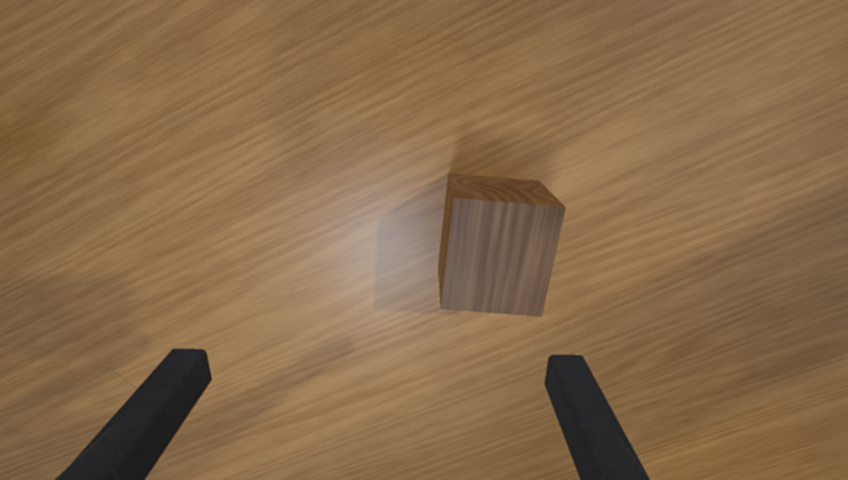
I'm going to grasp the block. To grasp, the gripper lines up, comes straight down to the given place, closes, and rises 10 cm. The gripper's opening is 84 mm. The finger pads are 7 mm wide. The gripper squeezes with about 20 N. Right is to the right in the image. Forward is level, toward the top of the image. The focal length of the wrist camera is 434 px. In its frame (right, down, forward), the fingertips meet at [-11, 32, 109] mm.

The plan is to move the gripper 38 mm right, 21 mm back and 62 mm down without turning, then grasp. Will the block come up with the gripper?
No

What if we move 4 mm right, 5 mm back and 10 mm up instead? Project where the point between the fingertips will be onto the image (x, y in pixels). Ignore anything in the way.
[391, 412]

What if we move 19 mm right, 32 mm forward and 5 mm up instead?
[460, 258]
